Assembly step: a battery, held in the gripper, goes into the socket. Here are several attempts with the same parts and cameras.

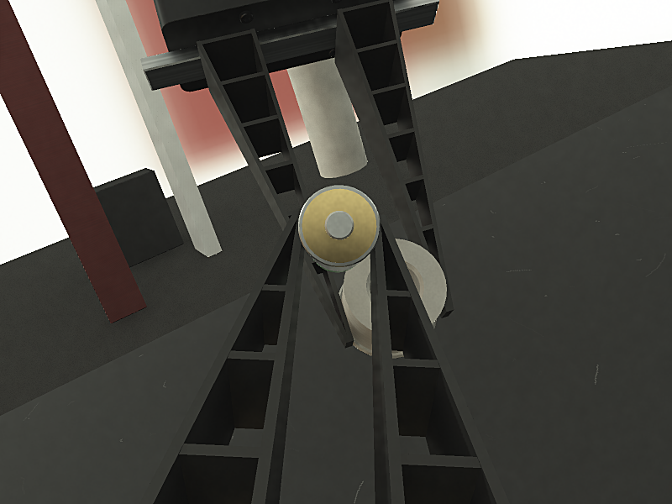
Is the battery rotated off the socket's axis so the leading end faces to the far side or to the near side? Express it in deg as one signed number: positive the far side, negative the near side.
19
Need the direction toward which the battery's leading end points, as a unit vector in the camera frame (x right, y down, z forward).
[0.00, 0.06, 1.00]
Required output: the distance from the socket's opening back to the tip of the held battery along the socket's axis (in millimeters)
27.8 mm

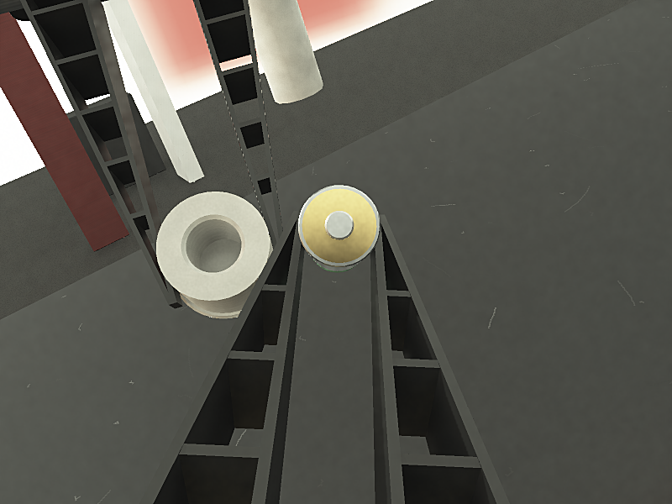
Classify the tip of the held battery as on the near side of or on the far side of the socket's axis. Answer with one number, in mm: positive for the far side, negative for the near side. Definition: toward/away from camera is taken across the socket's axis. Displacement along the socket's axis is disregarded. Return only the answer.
-11.8
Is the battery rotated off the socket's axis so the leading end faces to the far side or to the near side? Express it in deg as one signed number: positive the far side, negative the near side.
11
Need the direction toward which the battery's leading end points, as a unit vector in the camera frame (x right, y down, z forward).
[0.00, 0.06, 1.00]
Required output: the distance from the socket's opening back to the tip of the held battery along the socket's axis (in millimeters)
11.0 mm

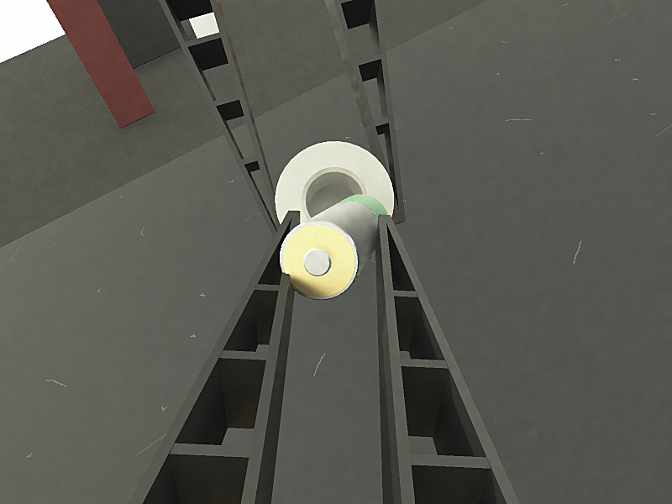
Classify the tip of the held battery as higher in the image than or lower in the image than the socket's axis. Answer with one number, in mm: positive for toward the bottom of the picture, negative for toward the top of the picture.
6.0
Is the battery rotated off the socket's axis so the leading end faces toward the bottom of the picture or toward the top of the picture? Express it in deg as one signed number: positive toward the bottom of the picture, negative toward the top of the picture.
-14
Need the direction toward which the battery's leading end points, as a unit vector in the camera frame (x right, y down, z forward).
[0.19, -0.18, 0.96]
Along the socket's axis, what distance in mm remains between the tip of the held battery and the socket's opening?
Unclear when looking along the axis: about 0 to 17 mm. A look from the side would settle it.

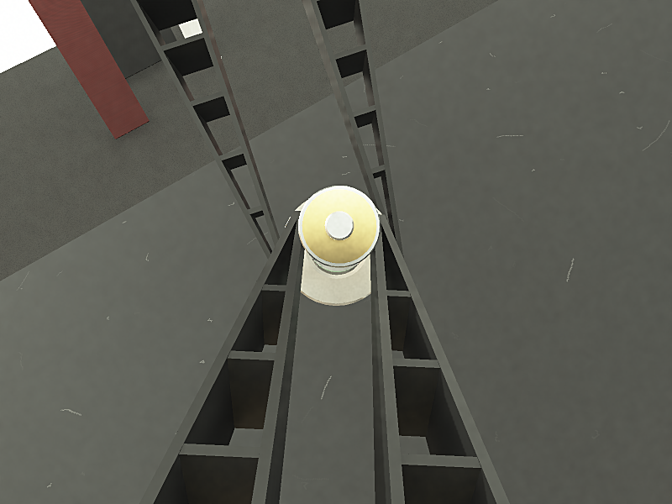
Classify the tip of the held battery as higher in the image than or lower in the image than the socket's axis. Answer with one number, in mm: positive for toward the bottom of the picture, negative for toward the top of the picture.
0.0
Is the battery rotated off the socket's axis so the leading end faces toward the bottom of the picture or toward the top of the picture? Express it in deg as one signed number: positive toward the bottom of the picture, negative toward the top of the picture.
0
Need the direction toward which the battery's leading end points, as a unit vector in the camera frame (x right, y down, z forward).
[0.00, 0.06, 1.00]
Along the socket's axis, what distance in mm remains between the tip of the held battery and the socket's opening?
Unclear when looking along the axis: about 10 to 27 mm. A look from the side would settle it.

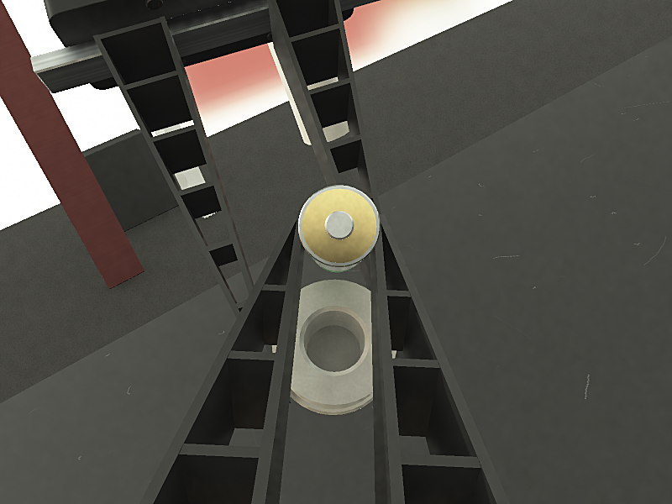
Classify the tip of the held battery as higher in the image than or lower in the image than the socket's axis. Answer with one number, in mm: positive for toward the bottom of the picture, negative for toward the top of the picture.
-24.2
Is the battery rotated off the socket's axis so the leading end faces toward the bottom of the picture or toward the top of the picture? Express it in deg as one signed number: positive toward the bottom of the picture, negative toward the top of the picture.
-14
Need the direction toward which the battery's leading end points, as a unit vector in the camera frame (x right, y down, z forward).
[0.00, 0.06, 1.00]
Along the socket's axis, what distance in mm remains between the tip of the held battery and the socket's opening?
Unclear when looking along the axis: about 0 to 16 mm. A look from the side would settle it.

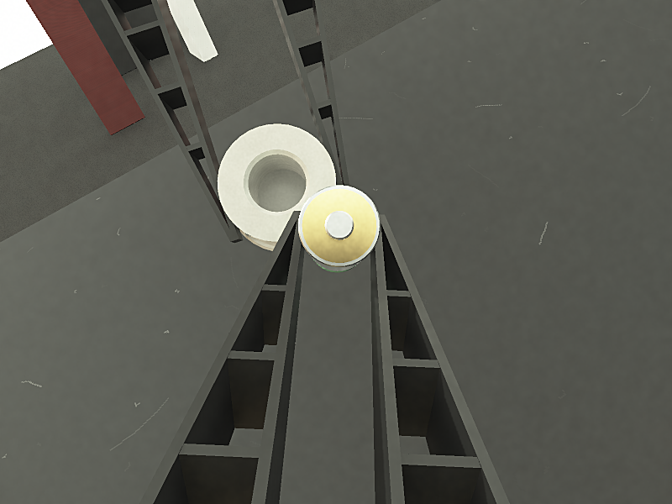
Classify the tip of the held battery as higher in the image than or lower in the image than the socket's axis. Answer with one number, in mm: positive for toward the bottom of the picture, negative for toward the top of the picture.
16.3
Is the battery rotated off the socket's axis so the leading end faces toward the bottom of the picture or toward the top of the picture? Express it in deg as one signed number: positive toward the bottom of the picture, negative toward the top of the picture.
0
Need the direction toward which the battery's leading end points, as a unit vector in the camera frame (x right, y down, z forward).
[0.00, 0.06, 1.00]
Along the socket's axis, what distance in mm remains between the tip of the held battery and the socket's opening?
Unclear when looking along the axis: about 0 to 16 mm. A look from the side would settle it.

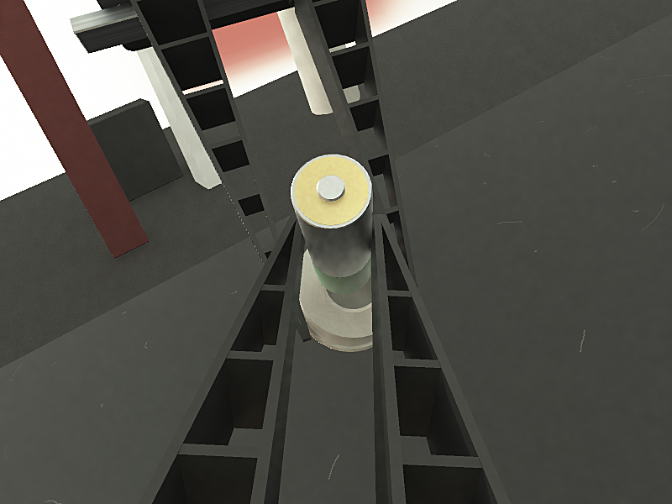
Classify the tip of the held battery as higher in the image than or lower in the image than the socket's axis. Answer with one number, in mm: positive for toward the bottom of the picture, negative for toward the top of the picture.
-1.0
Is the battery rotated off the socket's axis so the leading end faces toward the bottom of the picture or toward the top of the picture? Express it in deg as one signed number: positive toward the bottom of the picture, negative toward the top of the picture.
2
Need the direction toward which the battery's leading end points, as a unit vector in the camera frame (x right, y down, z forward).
[0.06, 0.30, 0.95]
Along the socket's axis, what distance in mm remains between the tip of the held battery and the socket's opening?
Unclear when looking along the axis: about 10 to 27 mm. A look from the side would settle it.

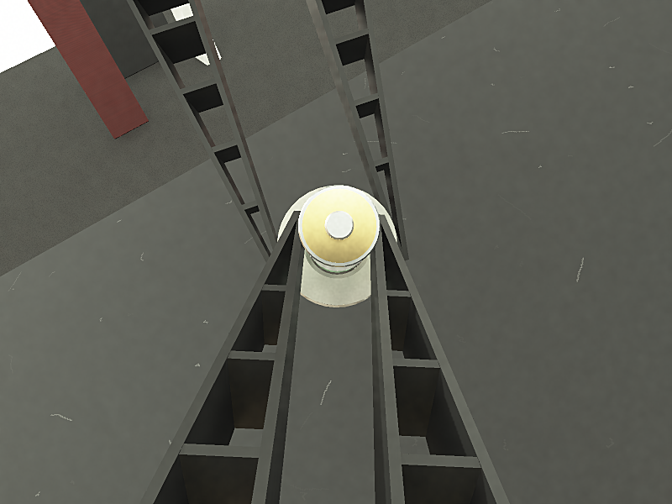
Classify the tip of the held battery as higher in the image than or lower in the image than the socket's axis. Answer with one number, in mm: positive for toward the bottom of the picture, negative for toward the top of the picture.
0.0
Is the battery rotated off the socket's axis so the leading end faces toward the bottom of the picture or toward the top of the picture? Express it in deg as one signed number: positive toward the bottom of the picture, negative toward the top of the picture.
0
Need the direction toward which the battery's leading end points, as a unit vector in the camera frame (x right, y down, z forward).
[0.00, 0.06, 1.00]
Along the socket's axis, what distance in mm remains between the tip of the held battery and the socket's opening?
Unclear when looking along the axis: about 0 to 15 mm. A look from the side would settle it.
